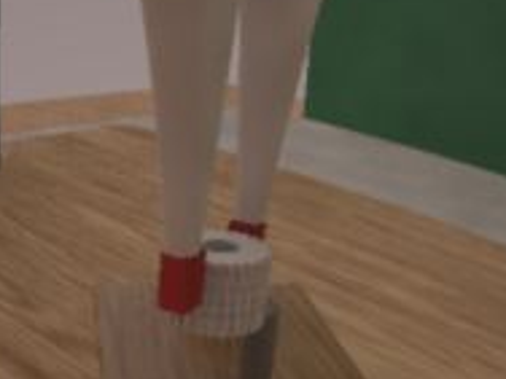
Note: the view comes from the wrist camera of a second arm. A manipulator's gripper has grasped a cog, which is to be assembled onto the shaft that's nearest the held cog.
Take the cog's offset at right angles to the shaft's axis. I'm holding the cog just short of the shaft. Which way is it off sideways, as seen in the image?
Left.

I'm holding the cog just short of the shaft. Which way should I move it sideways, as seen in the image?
Right.

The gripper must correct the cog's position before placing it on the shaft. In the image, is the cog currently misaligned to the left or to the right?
To the left

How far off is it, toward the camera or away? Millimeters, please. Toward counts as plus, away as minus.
+14 mm

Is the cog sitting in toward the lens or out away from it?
in

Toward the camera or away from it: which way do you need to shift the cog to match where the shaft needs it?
Away
